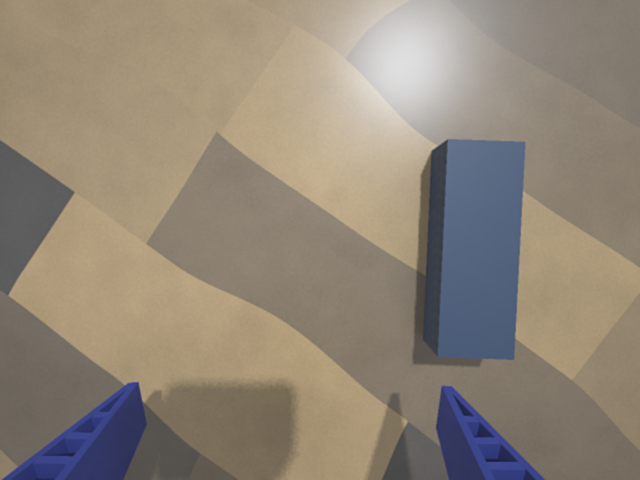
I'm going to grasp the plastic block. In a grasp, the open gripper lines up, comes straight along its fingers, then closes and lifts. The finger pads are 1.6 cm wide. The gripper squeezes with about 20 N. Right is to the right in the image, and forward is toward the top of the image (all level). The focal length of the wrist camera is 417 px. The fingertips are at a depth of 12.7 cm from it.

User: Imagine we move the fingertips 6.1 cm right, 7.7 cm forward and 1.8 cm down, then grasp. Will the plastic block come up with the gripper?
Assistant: Yes
